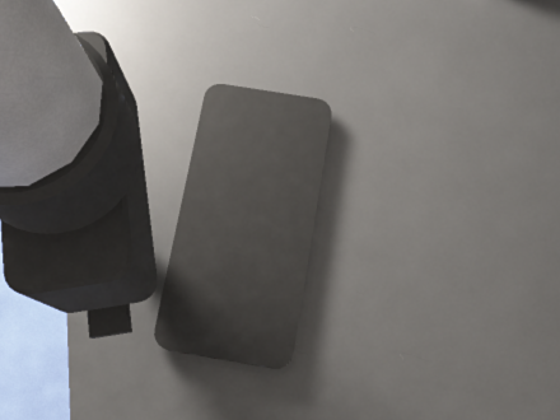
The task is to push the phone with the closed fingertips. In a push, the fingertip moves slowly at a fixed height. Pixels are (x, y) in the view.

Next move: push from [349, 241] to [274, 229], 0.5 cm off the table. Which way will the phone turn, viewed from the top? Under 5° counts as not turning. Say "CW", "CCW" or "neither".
neither
